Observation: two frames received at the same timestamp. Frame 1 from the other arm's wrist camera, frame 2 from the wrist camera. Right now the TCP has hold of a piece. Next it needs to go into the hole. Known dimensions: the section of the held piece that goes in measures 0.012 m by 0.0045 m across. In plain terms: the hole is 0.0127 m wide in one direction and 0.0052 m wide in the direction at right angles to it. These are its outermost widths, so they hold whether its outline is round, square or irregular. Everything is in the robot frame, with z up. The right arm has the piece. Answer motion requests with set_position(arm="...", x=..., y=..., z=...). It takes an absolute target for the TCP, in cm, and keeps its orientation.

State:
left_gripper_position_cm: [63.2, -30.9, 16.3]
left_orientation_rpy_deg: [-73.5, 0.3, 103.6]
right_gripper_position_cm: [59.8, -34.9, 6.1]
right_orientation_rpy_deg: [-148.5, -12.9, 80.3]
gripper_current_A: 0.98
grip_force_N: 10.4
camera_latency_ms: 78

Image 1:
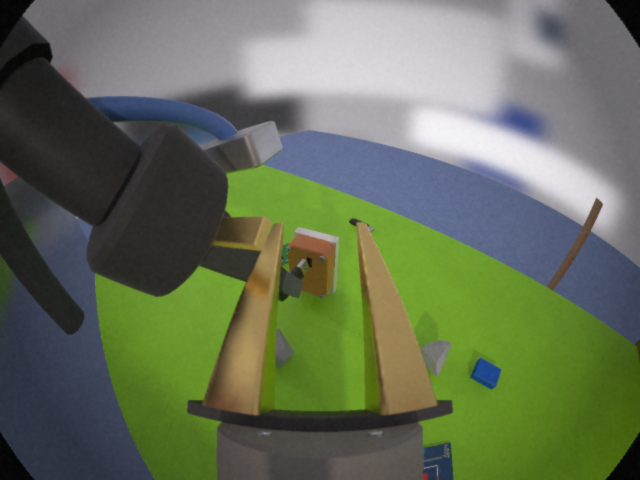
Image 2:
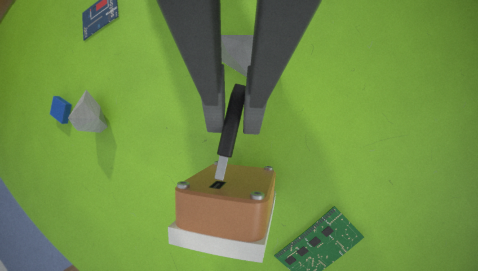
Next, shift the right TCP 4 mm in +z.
set_position(arm="right", x=59.8, y=-34.9, z=6.5)
